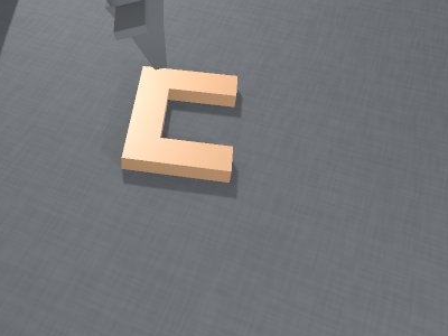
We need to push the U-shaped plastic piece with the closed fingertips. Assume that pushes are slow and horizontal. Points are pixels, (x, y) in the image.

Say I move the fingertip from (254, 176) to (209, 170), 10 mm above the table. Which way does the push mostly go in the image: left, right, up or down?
left

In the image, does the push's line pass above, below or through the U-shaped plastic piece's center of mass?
Below it

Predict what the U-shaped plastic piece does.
It slides, and turns clockwise by about 10° (seen from above).
